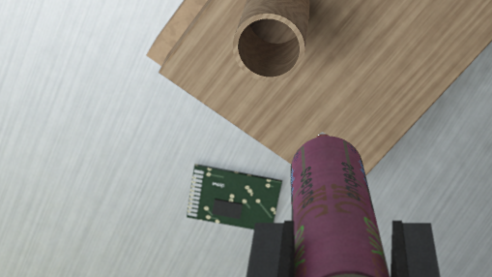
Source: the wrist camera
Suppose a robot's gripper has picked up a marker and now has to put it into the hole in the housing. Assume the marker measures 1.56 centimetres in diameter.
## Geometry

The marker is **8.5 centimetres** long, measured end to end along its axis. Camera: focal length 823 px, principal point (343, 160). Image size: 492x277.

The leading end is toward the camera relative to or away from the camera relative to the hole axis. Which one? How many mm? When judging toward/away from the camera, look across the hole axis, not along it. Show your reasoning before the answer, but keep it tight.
Leading end at (322, 135), hole at (268, 48)
Gap along the axis ≈ 35.1 mm
Pushed straight in, it lands at (325, 78)
Its miss has a component of 21.5 px away from the camera
Scale that way ≈ 3.45 px/mm
Offset = 21.5 / 3.45 = 6.2 mm
So: 6.2 mm away
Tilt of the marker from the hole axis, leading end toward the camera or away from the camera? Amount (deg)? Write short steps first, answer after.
Leading end at (322, 135)
50 mm back along its center line: (335, 233)
If it were straight, that would be at (316, 257)
The difference has a component of 25.5 px toward the camera
At about 4.6 px/mm, that's 25.5 / 4.6 = 5.5 mm
Its tail end leans asin(5.5 / 50) = 6° that way, so its leading end points away from the camera
So: 6° away
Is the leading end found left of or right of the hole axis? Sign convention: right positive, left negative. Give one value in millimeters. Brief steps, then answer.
Leading end at (322, 135), hole at (268, 48)
Gap along the axis ≈ 35.1 mm
Pushed straight in, it lands at (325, 78)
Its miss has a component of 59.8 px right
Scale that way ≈ 3.69 px/mm
Offset = 59.8 / 3.69 = 16.2 mm
So: +16.2
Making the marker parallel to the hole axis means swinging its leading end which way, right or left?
right
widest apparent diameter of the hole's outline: 62 px
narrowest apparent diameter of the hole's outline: 57 px
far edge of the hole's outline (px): (265, 76)
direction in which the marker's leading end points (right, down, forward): [-0.07, -0.38, 0.92]
